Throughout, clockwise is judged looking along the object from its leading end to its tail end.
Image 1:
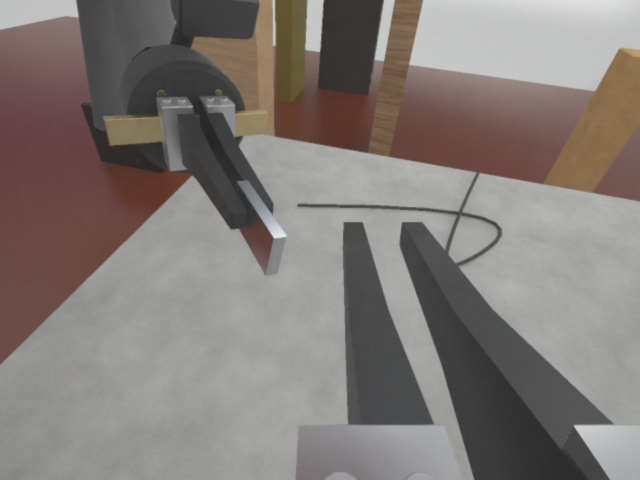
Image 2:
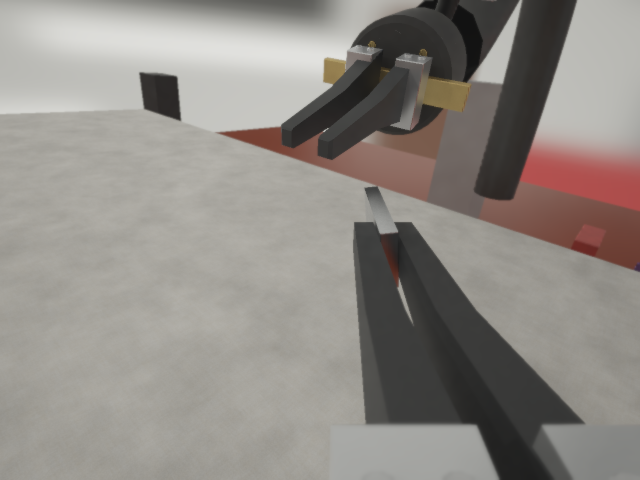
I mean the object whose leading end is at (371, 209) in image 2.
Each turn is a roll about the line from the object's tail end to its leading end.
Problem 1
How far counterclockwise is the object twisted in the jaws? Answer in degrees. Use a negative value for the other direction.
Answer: -6.4
